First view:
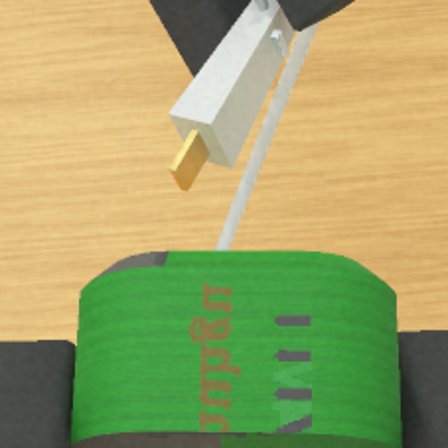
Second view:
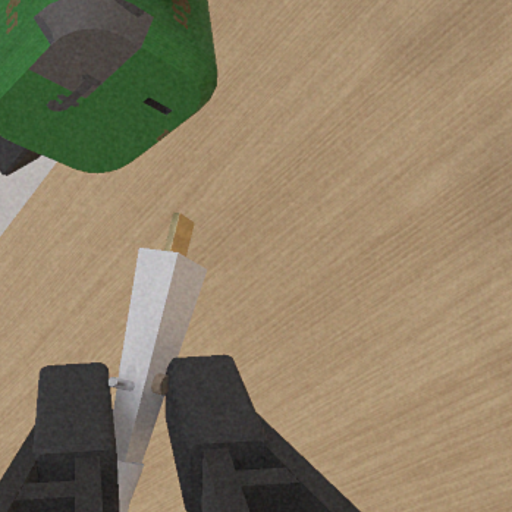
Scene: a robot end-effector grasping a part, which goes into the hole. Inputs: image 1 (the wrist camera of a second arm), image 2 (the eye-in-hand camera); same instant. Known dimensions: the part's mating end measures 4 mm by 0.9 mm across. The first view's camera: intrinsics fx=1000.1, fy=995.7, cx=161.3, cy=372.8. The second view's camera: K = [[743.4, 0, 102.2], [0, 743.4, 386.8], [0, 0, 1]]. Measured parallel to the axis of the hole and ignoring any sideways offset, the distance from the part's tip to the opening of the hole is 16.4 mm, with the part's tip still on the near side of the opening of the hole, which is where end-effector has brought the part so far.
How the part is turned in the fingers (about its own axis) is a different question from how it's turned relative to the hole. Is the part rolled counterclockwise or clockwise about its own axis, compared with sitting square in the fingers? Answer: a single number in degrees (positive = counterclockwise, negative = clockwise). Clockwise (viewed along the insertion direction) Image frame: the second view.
35
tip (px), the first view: (178, 180)
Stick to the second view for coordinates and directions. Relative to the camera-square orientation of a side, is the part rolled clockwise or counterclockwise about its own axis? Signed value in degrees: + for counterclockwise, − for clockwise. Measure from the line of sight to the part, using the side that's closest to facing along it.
31
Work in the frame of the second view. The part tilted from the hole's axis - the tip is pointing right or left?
right
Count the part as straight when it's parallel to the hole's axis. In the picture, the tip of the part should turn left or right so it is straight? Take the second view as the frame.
left
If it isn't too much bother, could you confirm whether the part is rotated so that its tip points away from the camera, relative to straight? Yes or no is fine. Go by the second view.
No
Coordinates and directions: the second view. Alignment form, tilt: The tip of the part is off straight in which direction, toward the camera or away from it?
The tip is off straight by 18° toward the camera.
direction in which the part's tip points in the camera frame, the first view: [-0.48, 0.85, -0.22]
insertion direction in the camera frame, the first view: [-0.03, 0.95, -0.30]
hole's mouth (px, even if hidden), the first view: (183, 321)
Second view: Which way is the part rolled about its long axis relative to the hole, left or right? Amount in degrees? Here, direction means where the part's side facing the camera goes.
18° right
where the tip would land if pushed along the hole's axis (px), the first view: (173, 326)
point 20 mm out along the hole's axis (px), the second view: (172, 244)
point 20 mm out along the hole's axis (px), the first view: (188, 142)
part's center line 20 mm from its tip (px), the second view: (144, 379)
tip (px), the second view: (184, 217)
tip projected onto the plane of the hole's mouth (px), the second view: (171, 106)
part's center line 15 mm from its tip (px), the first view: (243, 68)
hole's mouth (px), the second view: (157, 106)
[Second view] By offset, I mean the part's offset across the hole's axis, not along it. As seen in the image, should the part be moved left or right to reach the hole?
Left
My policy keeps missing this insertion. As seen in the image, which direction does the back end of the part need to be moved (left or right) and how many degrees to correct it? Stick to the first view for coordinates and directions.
Left, 27 degrees
